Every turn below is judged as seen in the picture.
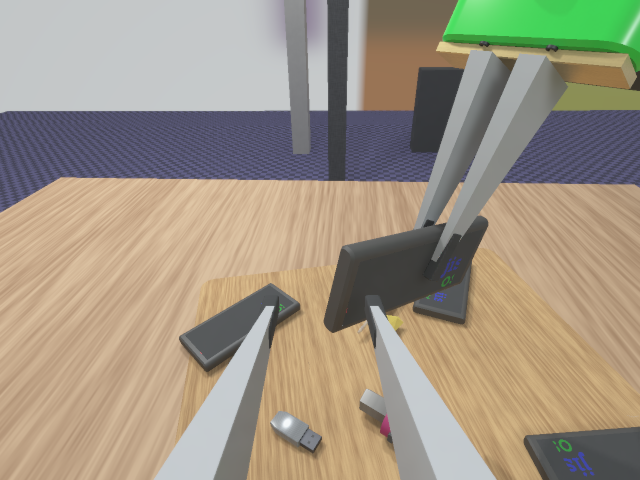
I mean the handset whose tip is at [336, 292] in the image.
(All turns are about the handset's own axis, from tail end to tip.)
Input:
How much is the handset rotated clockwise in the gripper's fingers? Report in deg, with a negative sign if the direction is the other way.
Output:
5
